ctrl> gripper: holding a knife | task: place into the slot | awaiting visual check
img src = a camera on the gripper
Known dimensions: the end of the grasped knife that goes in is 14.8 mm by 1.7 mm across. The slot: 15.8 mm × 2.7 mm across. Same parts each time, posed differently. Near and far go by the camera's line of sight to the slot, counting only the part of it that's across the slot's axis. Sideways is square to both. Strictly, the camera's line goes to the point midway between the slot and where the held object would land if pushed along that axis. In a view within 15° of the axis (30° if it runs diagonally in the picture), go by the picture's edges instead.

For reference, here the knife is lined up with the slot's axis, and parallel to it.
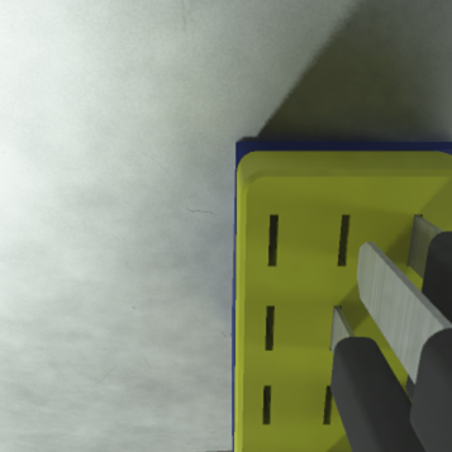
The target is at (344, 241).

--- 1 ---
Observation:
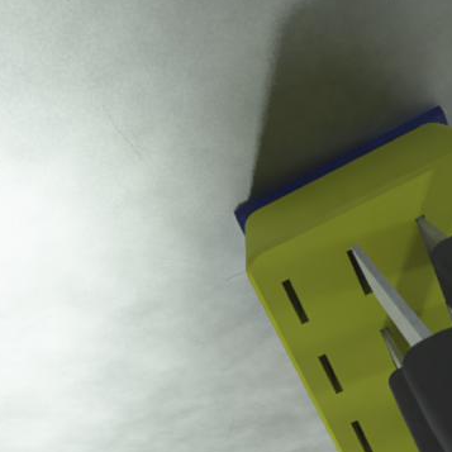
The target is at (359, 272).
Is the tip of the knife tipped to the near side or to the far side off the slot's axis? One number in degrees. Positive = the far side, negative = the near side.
0
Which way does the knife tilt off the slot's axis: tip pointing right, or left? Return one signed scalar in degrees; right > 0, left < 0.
-2
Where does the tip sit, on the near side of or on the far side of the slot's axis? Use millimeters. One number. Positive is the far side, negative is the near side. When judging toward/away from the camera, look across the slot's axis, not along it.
-10.1
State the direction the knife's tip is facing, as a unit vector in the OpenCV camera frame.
[0.00, -0.45, 0.90]

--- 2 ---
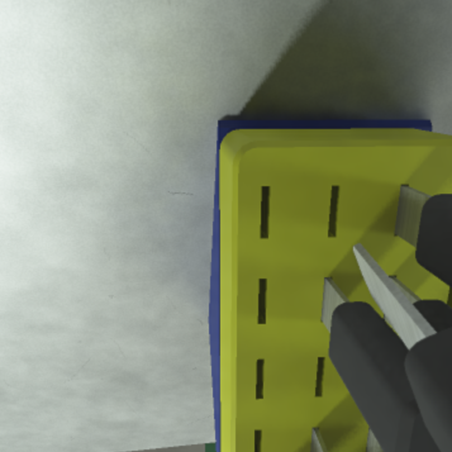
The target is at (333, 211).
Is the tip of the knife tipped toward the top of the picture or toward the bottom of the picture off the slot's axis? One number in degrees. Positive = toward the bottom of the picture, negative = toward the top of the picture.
0
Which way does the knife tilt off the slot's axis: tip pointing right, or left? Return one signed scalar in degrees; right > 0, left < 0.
5
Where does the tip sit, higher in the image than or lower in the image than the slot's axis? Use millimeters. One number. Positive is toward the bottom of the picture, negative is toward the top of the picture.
7.4
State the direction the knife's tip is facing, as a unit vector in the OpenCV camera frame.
[0.00, -0.45, 0.90]

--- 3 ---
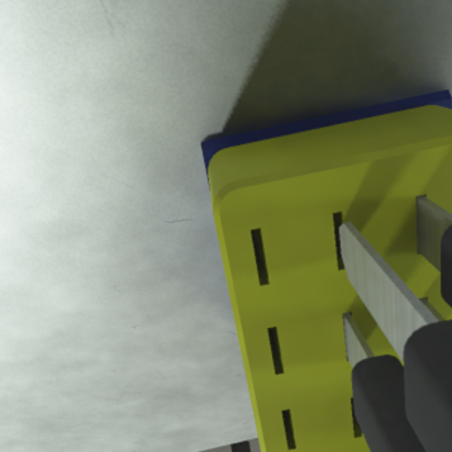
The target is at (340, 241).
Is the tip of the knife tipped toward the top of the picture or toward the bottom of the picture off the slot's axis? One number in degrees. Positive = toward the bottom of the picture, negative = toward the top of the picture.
0
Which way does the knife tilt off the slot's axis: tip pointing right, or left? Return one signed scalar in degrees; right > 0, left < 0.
0
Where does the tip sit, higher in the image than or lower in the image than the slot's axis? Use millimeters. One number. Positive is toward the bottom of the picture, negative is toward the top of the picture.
0.0
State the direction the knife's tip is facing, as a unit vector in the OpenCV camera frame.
[-0.05, -0.50, 0.87]
